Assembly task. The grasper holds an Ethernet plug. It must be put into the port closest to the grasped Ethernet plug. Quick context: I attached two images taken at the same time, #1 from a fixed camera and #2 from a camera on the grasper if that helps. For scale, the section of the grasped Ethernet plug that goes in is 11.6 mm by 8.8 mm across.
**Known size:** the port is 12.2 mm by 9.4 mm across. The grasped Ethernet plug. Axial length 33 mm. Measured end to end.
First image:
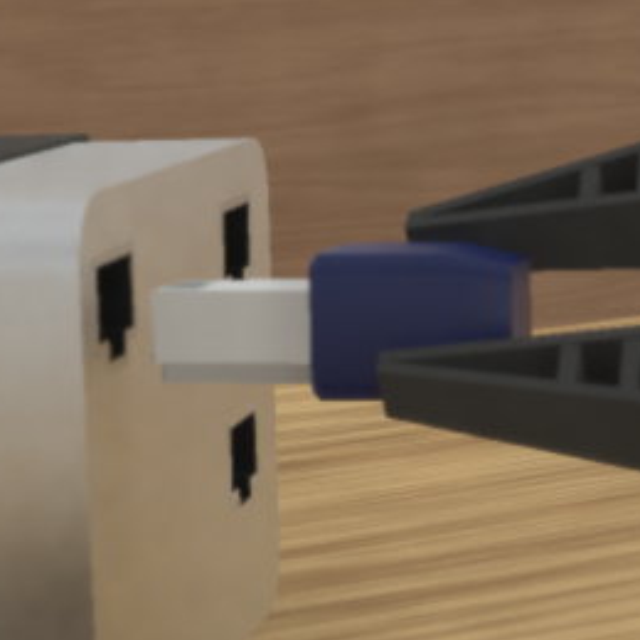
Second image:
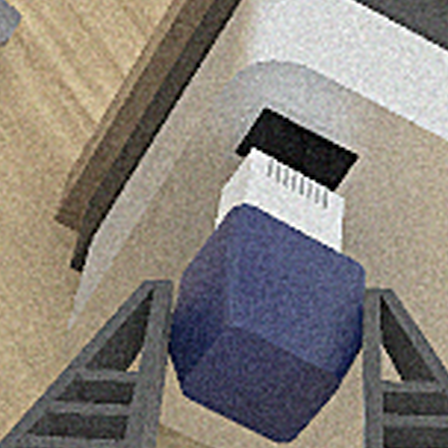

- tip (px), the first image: [167, 321]
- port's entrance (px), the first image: [114, 297]
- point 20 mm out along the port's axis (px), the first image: [326, 296]
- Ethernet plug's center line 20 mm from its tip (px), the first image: [381, 320]
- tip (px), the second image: [283, 192]
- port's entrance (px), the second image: [296, 154]
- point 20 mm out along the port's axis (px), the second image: [284, 260]
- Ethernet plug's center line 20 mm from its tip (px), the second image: [269, 304]
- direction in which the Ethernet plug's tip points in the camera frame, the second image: [0.01, -0.48, 0.88]
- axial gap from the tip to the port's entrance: 5.0 mm
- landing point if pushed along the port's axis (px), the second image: [286, 167]
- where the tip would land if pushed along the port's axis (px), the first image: [115, 321]

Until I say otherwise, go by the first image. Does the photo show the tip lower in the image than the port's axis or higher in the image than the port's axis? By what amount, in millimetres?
2.2 mm lower

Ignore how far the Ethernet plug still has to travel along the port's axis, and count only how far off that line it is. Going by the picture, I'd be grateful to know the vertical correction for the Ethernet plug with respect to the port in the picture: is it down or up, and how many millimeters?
Up, 2.2 mm
